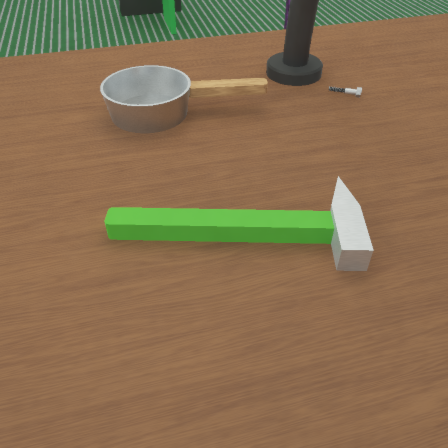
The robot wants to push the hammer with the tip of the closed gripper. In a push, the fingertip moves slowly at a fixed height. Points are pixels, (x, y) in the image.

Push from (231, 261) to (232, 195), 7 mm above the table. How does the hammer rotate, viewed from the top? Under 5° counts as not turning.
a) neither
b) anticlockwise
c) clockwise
c
